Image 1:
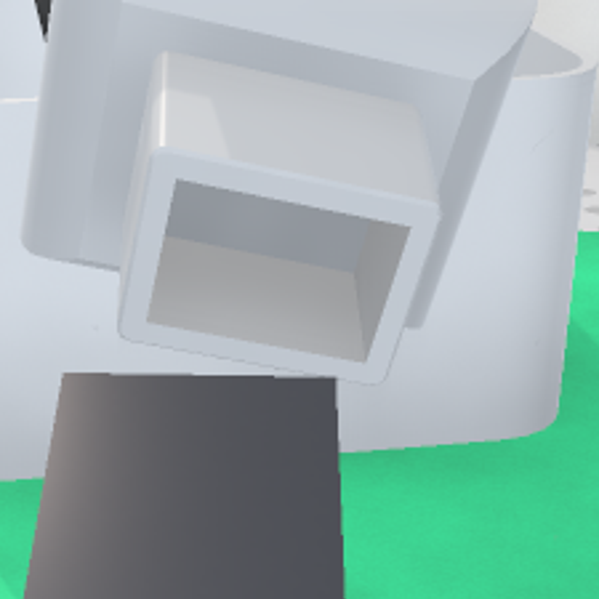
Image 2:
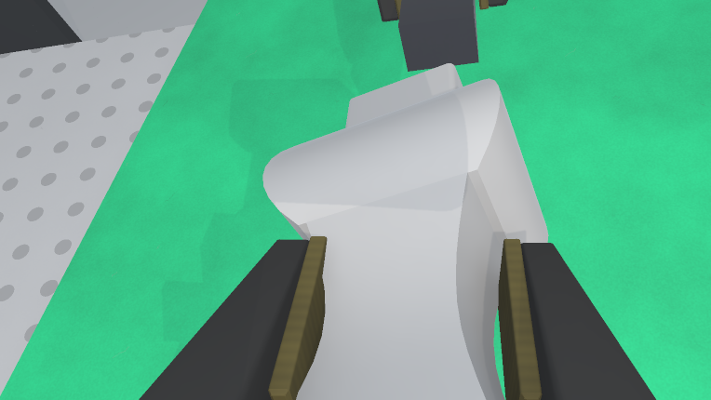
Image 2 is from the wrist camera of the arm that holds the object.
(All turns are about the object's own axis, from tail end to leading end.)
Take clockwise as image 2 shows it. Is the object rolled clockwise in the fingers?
No

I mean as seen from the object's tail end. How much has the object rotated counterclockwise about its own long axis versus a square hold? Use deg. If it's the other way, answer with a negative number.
21
